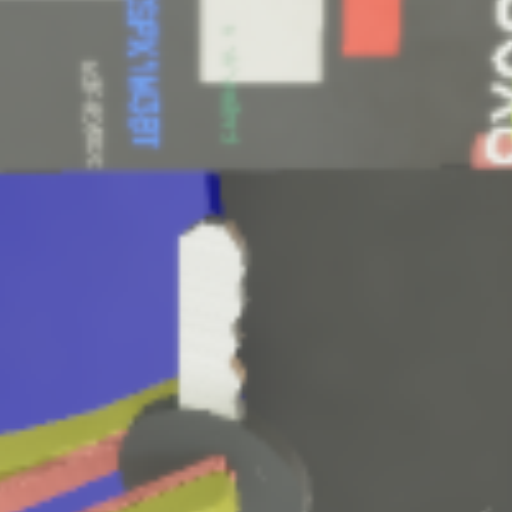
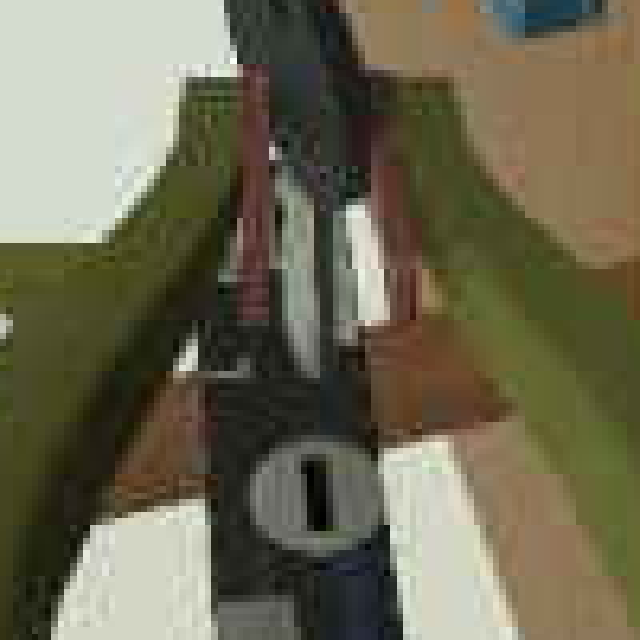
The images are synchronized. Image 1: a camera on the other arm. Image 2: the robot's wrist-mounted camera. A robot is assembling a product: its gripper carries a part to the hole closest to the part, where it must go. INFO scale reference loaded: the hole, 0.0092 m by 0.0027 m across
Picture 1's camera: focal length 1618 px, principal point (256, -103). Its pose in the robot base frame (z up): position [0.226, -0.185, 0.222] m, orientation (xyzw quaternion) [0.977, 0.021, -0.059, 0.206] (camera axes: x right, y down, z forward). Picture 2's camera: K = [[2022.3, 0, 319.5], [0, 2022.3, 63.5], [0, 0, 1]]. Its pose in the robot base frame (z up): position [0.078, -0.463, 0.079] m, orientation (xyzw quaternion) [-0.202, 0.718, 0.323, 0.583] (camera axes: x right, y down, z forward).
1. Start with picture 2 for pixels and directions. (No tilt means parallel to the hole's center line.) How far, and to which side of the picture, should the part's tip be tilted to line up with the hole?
2° to the left
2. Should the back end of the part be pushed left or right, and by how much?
Right, 2°
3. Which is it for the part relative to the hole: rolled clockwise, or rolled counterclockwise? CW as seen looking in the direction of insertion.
Counterclockwise
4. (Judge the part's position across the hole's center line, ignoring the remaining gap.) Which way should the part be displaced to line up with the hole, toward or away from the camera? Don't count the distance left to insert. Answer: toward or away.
toward
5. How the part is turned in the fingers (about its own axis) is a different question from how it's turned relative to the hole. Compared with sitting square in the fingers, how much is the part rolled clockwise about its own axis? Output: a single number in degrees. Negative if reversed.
-25
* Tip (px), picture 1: (216, 221)
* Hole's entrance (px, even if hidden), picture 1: (173, 108)
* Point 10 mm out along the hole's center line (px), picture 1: (175, 177)
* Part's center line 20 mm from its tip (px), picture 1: (215, 349)
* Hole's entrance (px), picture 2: (317, 494)
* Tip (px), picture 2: (310, 362)
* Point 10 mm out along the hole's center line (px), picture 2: (317, 437)
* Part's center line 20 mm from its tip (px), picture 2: (304, 234)
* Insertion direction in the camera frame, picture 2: [-0.01, 0.73, 0.69]
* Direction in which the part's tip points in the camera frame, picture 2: [0.02, 0.71, 0.70]
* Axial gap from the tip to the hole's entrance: 16.3 mm
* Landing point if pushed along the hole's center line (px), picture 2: (310, 457)
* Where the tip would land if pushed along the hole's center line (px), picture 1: (215, 109)
